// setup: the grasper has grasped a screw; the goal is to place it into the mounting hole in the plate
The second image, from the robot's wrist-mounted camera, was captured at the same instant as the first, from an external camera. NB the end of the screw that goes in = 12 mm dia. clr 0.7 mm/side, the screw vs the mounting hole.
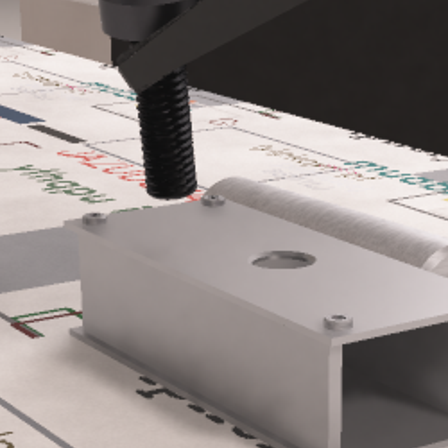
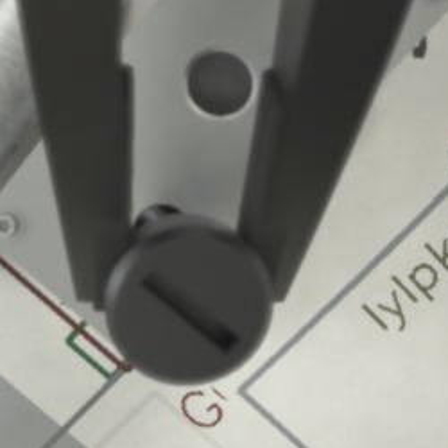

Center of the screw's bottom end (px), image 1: [171, 190]
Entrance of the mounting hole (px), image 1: [282, 259]
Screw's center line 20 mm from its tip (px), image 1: [163, 105]
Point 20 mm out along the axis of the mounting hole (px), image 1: [281, 168]
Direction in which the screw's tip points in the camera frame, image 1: [0.05, 0.83, 0.56]
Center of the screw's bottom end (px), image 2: [160, 232]
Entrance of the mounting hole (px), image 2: [219, 84]
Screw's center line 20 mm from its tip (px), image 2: [171, 258]
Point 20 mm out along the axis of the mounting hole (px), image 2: [215, 85]
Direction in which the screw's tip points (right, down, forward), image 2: [-0.02, -0.37, 0.93]
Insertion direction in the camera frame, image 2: [0.18, -0.36, 0.91]
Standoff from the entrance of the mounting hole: 11.4 mm
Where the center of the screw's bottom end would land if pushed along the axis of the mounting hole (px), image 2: [167, 220]
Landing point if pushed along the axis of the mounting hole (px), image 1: [173, 239]

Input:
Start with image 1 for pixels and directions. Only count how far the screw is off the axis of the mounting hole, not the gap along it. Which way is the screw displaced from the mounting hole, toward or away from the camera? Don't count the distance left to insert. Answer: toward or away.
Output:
away

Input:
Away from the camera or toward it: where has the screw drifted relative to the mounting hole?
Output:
Away from it

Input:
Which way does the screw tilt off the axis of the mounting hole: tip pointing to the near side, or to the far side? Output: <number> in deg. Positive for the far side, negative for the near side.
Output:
11

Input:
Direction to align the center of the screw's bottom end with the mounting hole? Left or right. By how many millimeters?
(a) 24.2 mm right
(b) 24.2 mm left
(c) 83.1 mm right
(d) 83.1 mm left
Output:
a

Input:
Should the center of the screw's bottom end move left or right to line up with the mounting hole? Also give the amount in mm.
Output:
24.2 mm right

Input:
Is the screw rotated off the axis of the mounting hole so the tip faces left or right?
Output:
Right

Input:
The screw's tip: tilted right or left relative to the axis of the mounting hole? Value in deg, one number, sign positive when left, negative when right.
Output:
-3
